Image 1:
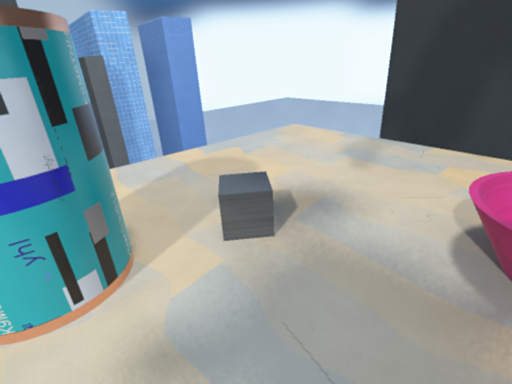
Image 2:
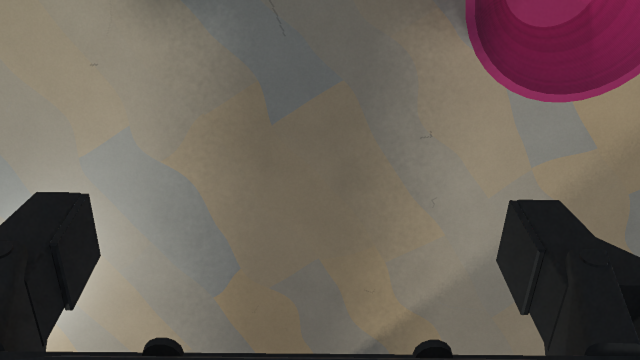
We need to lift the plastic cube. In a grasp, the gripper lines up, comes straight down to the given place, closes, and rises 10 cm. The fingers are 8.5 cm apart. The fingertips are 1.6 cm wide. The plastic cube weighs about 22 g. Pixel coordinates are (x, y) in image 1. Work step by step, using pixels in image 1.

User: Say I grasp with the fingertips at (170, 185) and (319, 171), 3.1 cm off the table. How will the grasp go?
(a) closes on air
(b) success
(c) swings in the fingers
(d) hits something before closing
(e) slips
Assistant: Way in: clear.
Between the pads: nothing. They close 0.2 cm short of it.
Answer: a
